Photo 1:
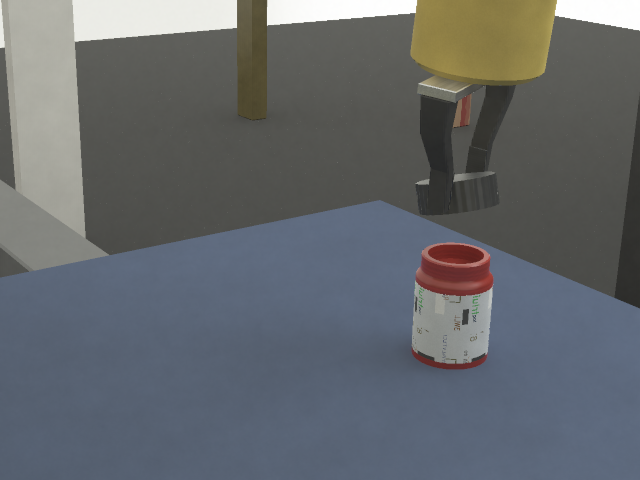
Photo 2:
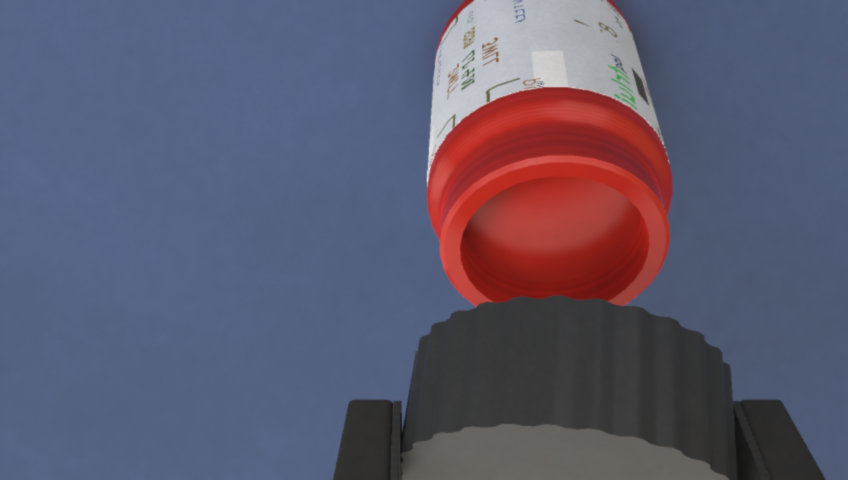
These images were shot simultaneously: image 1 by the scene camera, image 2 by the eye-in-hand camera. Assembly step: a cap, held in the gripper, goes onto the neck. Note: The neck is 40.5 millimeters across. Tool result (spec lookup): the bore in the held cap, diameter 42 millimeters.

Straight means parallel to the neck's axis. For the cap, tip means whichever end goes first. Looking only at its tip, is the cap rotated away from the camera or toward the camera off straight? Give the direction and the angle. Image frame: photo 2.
Toward the camera, 13°

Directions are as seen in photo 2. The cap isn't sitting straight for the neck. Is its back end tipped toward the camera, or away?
Away

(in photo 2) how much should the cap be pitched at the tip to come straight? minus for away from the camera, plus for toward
-13°

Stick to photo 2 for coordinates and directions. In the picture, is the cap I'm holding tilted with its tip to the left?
No
